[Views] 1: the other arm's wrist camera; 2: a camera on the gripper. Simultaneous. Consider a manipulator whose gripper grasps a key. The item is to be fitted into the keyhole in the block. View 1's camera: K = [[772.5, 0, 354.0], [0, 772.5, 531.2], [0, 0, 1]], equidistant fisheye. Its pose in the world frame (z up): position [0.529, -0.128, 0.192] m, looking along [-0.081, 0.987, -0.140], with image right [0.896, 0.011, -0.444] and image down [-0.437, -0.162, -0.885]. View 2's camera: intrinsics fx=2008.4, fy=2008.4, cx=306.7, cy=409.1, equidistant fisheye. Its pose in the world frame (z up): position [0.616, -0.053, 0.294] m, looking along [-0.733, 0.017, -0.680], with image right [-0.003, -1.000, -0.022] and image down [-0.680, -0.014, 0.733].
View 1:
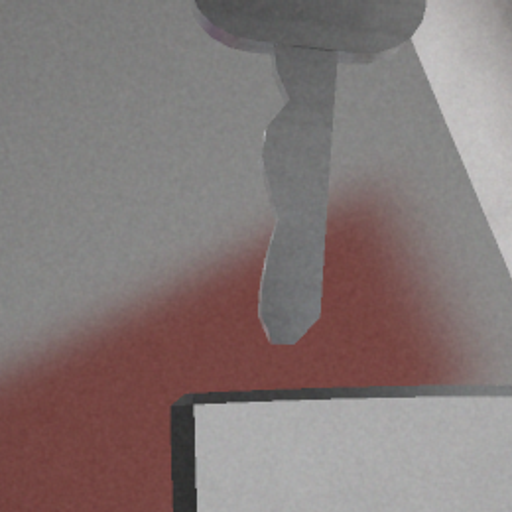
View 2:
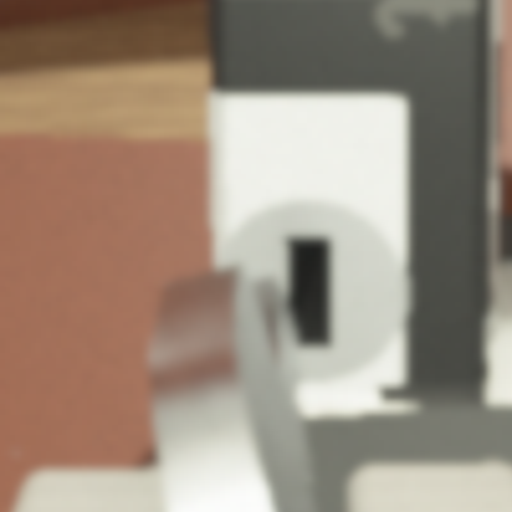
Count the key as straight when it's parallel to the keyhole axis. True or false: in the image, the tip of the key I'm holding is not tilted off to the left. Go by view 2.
False
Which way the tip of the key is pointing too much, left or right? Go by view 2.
It points too much to the left.
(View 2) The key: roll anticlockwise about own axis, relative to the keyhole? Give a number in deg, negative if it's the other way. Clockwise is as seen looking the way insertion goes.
14
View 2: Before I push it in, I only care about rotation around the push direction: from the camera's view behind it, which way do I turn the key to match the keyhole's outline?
Clockwise
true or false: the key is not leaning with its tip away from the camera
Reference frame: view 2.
false
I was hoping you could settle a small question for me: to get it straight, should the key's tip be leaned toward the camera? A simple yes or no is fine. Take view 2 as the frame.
Yes
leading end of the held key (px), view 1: [281, 344]
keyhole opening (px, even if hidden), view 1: [280, 401]
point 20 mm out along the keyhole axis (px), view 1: [277, 212]
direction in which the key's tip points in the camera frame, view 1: [-0.06, 0.98, 0.20]
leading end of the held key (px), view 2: [271, 320]
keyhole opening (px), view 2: [309, 292]
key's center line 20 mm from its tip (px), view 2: [273, 413]
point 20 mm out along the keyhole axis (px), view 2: [272, 403]
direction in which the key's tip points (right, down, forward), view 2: [-0.02, -0.30, 0.95]
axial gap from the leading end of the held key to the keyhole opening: 6.2 mm
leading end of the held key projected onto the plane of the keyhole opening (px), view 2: [283, 289]
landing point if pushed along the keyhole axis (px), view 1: [283, 403]
